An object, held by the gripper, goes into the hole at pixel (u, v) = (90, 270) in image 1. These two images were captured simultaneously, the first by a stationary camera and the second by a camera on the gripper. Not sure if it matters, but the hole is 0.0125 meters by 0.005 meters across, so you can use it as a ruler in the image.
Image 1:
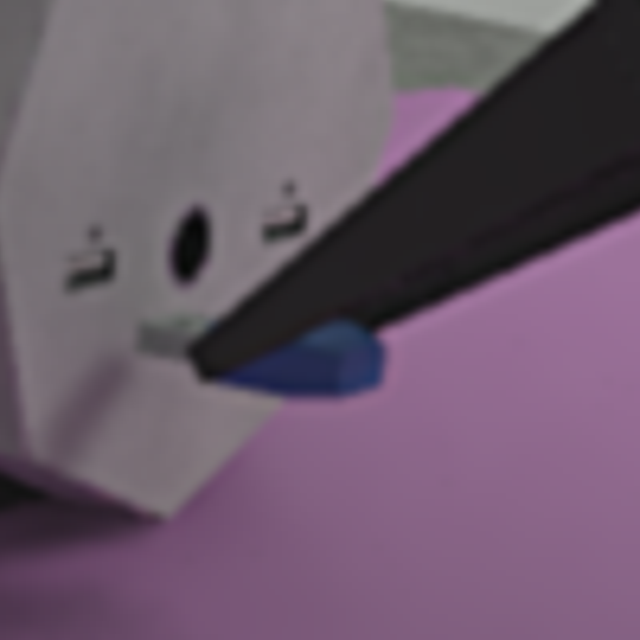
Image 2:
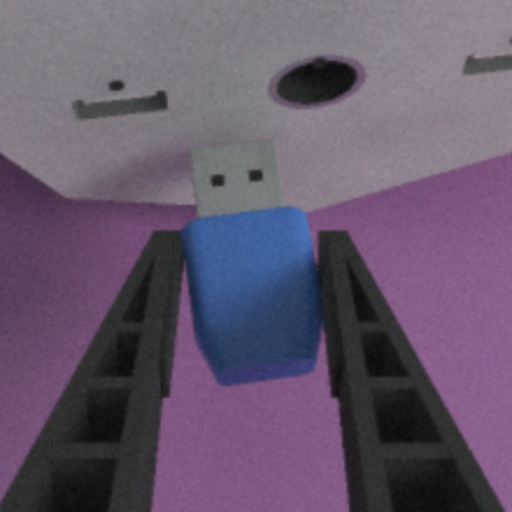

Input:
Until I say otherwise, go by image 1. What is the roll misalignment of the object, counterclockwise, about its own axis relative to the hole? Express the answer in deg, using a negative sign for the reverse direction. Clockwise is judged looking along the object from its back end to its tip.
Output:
0.4
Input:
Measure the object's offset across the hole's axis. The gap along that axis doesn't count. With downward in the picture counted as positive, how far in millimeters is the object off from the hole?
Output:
+6.4 mm
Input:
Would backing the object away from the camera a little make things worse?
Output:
Yes
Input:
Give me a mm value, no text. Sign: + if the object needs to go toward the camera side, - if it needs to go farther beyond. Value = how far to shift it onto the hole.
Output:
16.5
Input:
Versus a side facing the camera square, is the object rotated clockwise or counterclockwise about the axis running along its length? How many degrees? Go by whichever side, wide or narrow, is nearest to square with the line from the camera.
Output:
Can't tell exactly from this view: somewhere between 2.0 degrees clockwise and 33.0 degrees counterclockwise. A closer look or another angle would help.
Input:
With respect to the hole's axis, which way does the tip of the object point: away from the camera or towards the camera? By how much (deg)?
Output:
Away, 0.2 degrees
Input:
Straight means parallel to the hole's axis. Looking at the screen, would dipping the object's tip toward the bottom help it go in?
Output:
No
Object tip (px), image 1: (157, 331)
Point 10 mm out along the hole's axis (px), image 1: (151, 284)
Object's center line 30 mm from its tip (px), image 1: (343, 366)
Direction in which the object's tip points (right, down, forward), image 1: [-0.74, -0.18, 0.65]
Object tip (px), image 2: (231, 150)
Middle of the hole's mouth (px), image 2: (120, 105)
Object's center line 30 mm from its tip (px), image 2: (263, 350)
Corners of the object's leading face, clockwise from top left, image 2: (188, 148), (273, 137), (273, 153), (190, 163)
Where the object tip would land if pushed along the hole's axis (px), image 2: (228, 130)
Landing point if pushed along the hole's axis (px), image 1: (138, 327)
